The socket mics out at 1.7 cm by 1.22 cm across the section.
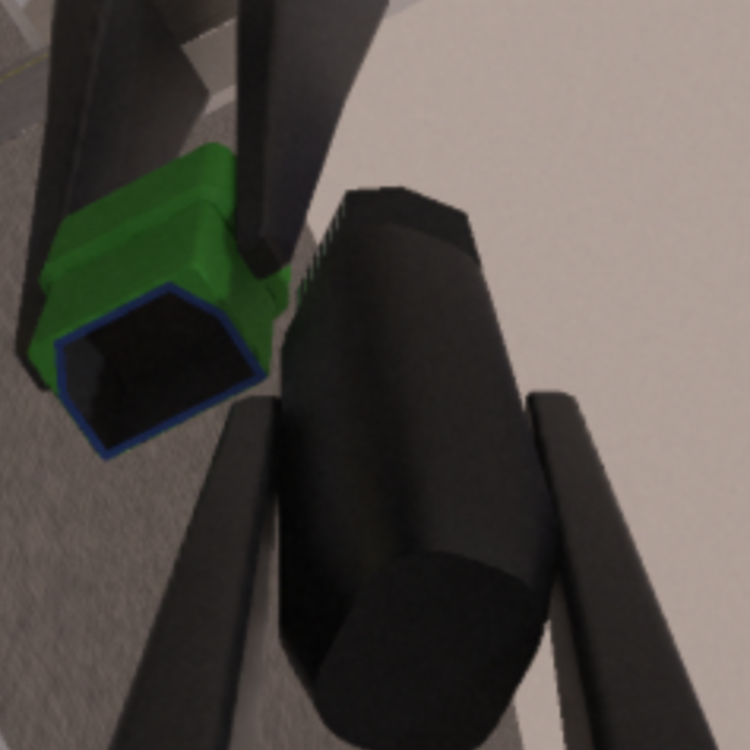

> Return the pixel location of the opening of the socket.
[149, 366]
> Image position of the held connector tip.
[375, 261]
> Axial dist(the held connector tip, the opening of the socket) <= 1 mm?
Yes
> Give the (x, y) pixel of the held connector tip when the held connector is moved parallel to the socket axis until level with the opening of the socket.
[375, 258]
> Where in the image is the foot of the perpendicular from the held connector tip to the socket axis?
[148, 370]
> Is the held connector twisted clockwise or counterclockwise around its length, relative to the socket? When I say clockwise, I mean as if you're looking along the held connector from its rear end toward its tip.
Counterclockwise
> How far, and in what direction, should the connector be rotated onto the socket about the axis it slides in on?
36 degrees clockwise
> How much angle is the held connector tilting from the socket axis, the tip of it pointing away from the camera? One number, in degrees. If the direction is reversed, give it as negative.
2
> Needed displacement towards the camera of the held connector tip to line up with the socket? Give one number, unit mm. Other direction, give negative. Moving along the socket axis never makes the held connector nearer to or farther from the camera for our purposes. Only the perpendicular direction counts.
-13
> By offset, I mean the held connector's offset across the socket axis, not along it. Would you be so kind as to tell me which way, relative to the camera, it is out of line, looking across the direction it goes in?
Toward the camera
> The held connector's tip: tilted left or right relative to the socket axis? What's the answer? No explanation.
Left
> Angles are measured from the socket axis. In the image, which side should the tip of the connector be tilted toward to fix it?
Right
